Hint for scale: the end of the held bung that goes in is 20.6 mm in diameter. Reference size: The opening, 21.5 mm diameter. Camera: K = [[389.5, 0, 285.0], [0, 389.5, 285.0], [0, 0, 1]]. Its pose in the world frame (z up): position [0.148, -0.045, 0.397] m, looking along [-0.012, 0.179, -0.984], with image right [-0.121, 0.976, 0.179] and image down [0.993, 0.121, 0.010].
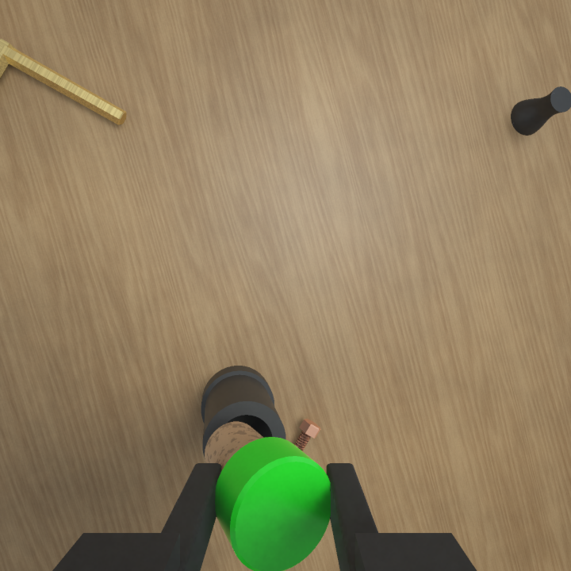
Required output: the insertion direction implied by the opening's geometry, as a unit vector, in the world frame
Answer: [0.00, 0.00, -1.00]
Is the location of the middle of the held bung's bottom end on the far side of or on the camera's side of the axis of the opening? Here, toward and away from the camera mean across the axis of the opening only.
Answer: camera's side
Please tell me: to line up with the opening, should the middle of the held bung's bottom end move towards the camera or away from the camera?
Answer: away
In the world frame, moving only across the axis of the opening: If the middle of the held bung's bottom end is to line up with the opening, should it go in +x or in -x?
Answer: +x
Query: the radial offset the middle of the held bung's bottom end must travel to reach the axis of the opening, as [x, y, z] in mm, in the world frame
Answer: [2.7, 5.8, 0.0]
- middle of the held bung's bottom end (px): (232, 449)
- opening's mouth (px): (245, 442)
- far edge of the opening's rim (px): (249, 469)
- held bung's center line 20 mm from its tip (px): (253, 475)
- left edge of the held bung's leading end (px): (204, 459)
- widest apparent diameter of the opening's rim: 58 px
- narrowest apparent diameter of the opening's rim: 53 px
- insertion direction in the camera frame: [-0.18, -0.01, 0.98]
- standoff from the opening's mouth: 13.3 mm
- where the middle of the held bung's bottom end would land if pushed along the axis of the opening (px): (230, 434)
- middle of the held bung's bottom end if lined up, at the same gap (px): (248, 458)
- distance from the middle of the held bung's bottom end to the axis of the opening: 6.4 mm
